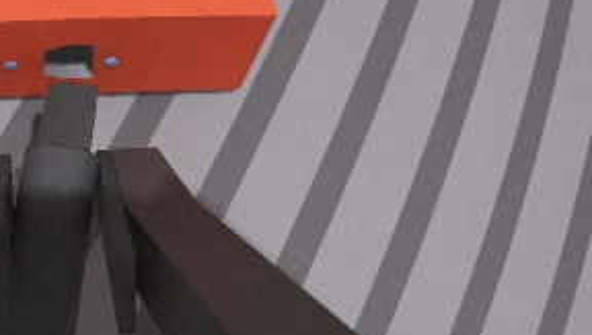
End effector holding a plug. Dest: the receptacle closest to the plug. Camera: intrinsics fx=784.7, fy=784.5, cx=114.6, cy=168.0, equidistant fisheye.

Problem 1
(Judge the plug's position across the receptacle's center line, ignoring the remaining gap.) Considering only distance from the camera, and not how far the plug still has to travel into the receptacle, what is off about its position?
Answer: It is too close to the camera
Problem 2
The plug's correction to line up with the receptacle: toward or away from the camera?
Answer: Away
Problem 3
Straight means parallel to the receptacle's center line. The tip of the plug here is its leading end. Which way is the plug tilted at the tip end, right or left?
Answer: Right
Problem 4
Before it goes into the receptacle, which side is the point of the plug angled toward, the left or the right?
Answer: It's angled toward the right.
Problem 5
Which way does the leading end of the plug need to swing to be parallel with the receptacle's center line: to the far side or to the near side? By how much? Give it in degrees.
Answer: 0°
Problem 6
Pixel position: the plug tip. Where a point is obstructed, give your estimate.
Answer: [72, 97]
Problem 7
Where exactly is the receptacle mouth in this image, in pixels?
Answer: [69, 62]
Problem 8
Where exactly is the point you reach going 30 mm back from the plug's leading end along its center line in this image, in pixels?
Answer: [44, 279]
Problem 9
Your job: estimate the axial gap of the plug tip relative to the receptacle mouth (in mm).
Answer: 7.5 mm
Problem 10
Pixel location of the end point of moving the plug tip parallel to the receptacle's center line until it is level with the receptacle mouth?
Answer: [70, 55]
